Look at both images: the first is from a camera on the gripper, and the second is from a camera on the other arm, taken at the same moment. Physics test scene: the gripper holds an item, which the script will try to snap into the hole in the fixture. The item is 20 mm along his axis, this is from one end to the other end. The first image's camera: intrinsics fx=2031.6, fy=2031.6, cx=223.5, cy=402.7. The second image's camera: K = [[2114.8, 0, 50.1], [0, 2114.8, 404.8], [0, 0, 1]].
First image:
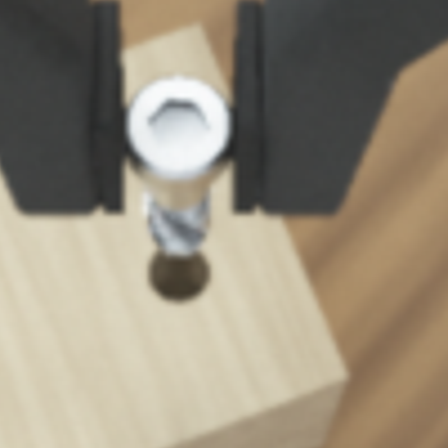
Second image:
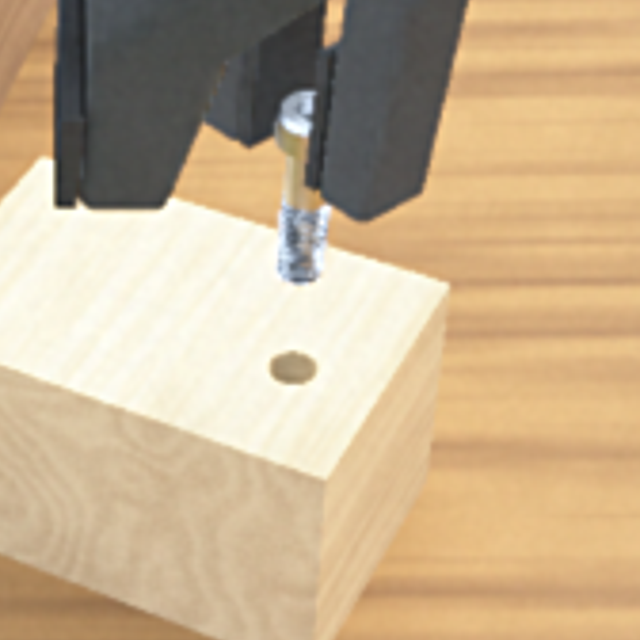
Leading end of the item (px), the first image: [178, 226]
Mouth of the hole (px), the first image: [178, 272]
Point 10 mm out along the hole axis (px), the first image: [178, 239]
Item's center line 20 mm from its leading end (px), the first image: [178, 124]
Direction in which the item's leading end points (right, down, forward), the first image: [-0.02, 0.27, 0.96]
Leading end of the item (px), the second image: [298, 273]
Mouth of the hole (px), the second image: [292, 368]
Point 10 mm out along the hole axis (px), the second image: [296, 298]
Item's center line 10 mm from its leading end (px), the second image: [307, 194]
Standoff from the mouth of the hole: 13.4 mm
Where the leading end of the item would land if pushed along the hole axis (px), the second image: [293, 367]
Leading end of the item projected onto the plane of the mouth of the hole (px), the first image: [178, 272]
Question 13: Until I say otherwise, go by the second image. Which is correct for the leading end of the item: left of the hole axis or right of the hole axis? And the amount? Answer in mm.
0.0 mm
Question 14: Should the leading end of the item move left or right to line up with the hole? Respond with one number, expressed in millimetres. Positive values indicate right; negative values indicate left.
0.0
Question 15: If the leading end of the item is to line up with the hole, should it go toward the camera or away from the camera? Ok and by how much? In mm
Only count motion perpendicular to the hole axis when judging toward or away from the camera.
Toward, 0.1 mm
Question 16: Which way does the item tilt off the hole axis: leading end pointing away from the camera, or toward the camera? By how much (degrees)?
Toward, 2.8 degrees
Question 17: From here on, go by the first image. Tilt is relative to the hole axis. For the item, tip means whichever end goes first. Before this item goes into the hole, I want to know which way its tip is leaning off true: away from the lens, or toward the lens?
Toward the lens
